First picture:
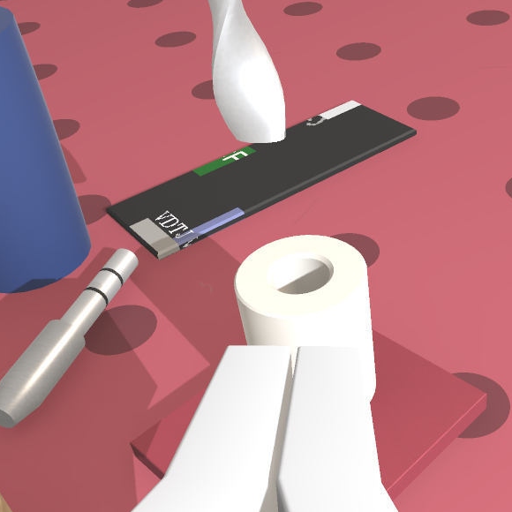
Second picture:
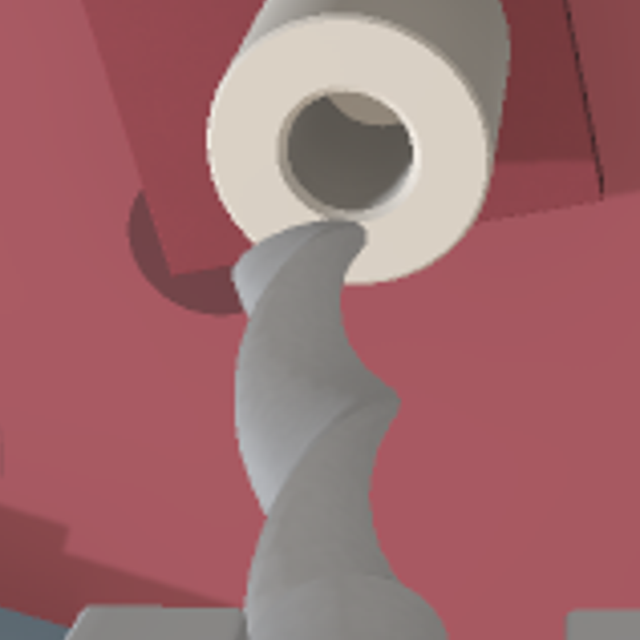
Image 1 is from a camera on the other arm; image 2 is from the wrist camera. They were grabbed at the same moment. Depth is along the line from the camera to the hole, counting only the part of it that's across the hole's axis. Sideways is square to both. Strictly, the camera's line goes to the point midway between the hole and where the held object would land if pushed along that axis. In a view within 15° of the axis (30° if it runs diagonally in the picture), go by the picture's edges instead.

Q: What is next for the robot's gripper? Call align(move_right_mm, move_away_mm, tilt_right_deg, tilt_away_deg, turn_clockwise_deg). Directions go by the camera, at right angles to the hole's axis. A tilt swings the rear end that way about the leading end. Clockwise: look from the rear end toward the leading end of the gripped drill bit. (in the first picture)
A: align(2.9, 1.2, 5, -10, 0)
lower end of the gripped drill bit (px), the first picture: [259, 137]
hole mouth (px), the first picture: [300, 272]
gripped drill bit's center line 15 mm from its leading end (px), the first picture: [234, 36]
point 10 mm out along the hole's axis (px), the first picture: [292, 226]
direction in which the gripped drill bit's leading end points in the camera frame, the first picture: [0.19, 0.84, 0.51]
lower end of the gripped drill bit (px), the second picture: [300, 255]
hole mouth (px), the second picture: [348, 155]
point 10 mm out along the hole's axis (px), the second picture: [333, 201]
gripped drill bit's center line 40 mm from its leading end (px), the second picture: [336, 564]
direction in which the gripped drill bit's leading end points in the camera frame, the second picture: [-0.15, -0.52, 0.84]
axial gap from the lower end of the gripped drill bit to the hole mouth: 27.7 mm
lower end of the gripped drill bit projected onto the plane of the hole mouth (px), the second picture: [349, 119]
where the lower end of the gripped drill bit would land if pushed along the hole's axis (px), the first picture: [284, 279]
